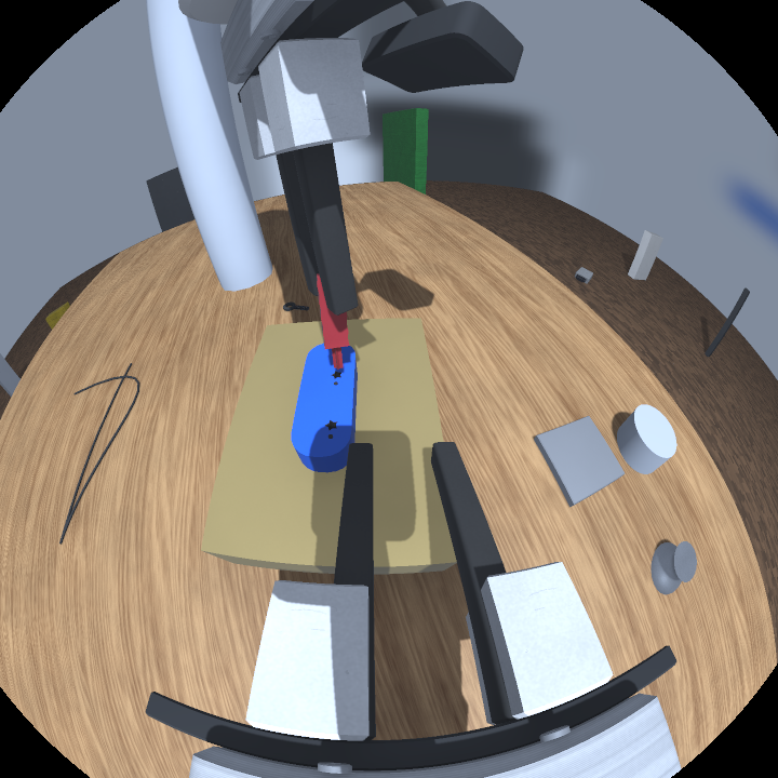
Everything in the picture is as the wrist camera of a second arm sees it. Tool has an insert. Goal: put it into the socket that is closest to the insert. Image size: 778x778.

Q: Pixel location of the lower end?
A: (338, 367)
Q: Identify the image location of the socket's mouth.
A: (336, 374)
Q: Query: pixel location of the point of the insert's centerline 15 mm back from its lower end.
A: (335, 337)
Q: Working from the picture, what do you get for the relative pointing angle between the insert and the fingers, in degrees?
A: 13°
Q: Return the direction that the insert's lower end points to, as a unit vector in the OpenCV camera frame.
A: [0.02, 0.78, 0.62]
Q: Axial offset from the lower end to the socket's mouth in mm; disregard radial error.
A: 6 mm
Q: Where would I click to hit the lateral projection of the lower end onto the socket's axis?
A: (335, 366)
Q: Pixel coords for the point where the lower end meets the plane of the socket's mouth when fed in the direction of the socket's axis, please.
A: (340, 375)
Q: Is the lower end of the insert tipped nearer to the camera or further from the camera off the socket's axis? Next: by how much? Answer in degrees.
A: Nearer, 13°
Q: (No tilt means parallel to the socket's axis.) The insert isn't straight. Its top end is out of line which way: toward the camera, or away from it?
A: away
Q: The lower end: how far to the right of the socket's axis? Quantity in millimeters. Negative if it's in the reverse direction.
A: 2
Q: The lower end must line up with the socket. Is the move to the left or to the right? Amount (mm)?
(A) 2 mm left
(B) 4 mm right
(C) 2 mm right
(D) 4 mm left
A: A
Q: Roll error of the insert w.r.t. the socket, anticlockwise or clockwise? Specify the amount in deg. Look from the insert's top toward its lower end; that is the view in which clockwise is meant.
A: Can't tell exactly from this view: somewhere between 13° clockwise and 26° anticlockwise. A closer look or another angle would help.
